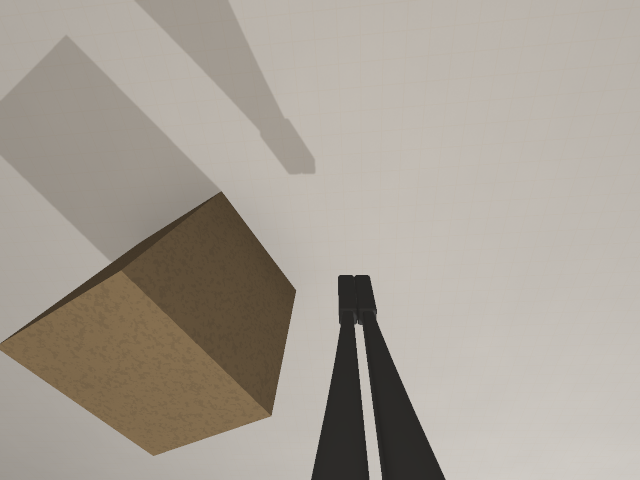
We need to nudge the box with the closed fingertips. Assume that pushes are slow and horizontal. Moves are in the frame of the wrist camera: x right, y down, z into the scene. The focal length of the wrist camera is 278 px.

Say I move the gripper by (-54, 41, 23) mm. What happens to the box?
It slides, and turns clockwise by about 15° (seen from above).

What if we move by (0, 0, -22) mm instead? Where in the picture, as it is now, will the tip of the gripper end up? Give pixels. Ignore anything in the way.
(360, 290)
